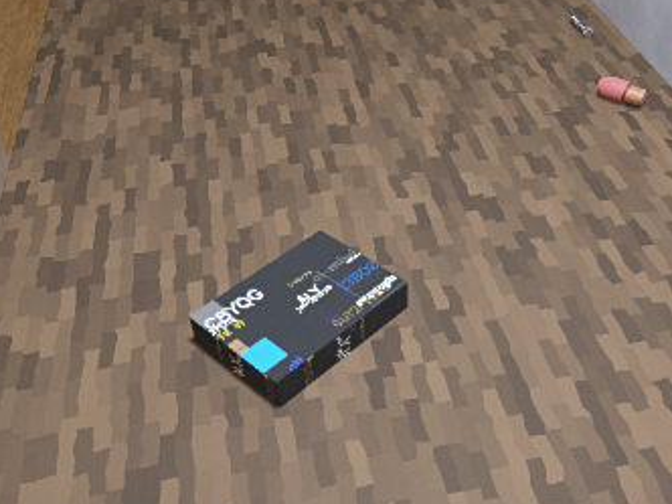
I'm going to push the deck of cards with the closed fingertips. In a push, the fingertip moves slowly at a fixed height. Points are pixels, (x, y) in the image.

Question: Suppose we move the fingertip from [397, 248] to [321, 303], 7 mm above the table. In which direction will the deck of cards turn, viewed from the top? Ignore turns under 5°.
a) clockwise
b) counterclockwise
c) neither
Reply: c

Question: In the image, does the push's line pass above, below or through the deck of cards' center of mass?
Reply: Through it

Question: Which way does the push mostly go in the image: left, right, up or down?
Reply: left
